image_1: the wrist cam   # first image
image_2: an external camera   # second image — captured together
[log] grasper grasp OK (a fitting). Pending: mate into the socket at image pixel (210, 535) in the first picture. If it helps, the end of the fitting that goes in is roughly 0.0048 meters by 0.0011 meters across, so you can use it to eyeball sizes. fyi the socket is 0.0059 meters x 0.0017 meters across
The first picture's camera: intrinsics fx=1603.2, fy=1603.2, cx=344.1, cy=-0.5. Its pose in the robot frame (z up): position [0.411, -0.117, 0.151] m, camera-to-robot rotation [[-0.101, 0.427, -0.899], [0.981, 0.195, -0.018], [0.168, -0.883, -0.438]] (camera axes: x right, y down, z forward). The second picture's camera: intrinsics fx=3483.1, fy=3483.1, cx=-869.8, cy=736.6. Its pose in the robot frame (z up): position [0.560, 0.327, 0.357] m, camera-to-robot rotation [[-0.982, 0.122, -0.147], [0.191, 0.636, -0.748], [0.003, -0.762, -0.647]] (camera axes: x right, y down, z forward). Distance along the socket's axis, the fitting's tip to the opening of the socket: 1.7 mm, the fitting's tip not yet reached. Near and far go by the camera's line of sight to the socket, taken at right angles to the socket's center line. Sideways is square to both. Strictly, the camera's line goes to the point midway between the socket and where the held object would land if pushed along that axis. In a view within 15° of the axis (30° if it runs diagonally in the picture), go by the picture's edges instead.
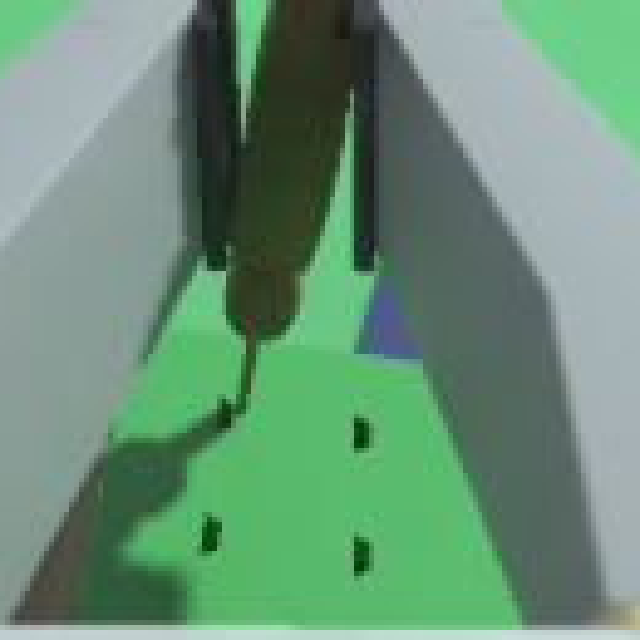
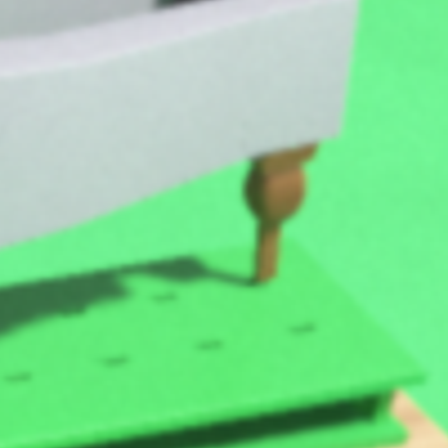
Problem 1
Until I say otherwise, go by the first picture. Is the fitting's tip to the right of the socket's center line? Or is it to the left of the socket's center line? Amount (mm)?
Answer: Right, 0.7 mm
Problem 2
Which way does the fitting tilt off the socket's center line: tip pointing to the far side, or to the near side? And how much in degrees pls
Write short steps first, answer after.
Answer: If it were straight, the fitting would be seen about 50° from end-on
It's seen about 41° from end-on
Its top leans 50 - 41 = 9° to the near side, so its tip points to the far side
Final answer: Far side, 9°
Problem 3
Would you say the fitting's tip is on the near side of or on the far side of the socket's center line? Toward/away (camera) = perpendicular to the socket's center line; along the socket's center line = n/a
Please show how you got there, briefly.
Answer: The first picture: tip at (242, 400), socket at (210, 535)
The second picture: tip at (266, 278), socket at (164, 297)
Let g be the gap along the axis, d the offset away from the first picture's camera, and s the offset to the right in the first picture
s ≈ 0.7 mm
In the first picture it looks 13.8 mm out along the axis: 0.71 g + 0.71 d = 13.8
In the second picture it looks 15.4 mm across the axis (right is positive): 0.84 d + 0.54 s = 15.4
Solving: g = 1.6 mm, d = 17.9 mm
Final answer: Far side
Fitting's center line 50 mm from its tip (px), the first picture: (312, 23)
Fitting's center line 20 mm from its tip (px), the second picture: (275, 178)
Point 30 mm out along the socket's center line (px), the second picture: (201, 141)
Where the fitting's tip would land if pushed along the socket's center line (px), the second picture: (264, 286)
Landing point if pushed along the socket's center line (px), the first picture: (240, 412)
